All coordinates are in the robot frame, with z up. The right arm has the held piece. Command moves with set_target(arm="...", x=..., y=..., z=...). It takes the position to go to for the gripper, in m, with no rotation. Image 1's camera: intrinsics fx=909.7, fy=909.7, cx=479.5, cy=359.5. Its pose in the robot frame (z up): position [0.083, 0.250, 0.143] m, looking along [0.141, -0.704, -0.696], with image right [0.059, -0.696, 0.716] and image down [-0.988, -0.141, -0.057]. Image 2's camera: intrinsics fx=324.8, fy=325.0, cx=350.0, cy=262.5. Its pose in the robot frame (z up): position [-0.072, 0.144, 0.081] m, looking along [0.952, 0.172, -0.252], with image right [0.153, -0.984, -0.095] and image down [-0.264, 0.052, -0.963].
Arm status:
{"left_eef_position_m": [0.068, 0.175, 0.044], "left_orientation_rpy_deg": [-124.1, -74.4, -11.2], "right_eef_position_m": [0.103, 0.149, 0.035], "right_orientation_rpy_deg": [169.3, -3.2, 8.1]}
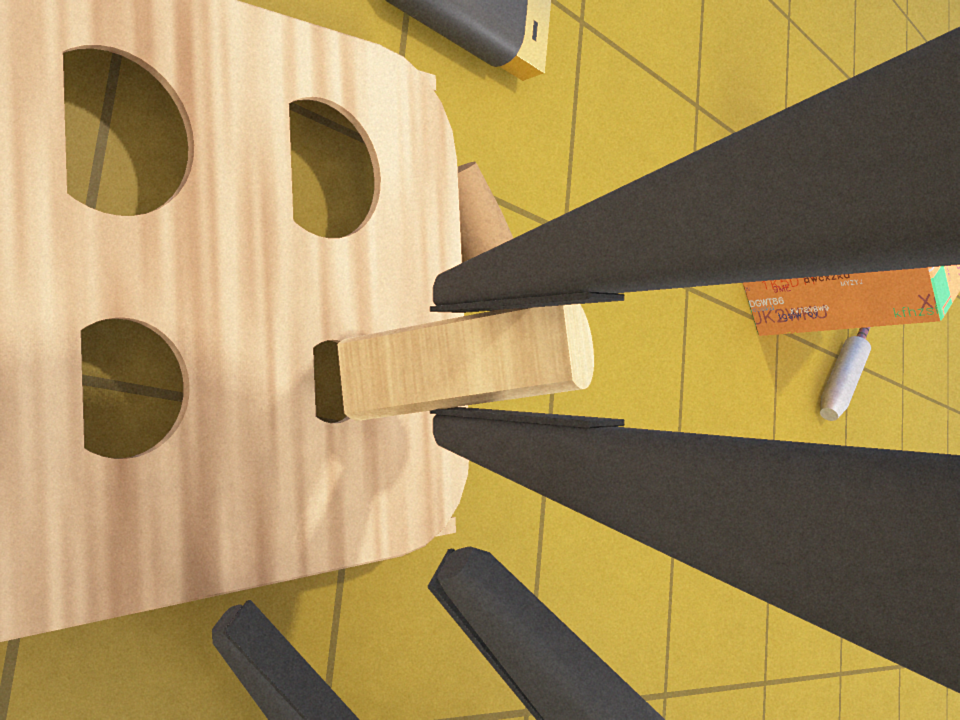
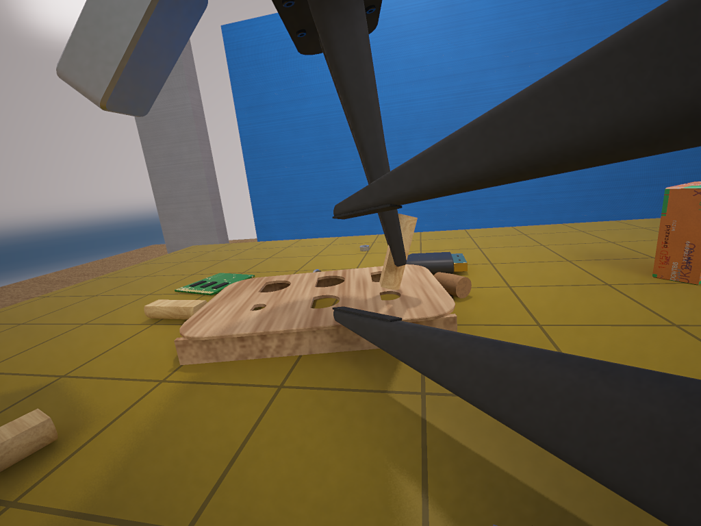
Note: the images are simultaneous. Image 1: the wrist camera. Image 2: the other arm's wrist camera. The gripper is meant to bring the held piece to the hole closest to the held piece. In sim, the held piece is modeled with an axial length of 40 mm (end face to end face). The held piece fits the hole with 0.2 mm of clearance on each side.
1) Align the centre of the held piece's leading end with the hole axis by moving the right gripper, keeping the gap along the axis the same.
set_target(arm="right", x=0.103, y=0.149, z=0.035)

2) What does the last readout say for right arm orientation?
[169.3, -3.2, 8.1]

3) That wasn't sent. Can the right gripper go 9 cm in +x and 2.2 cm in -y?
set_target(arm="right", x=0.193, y=0.127, z=0.035)
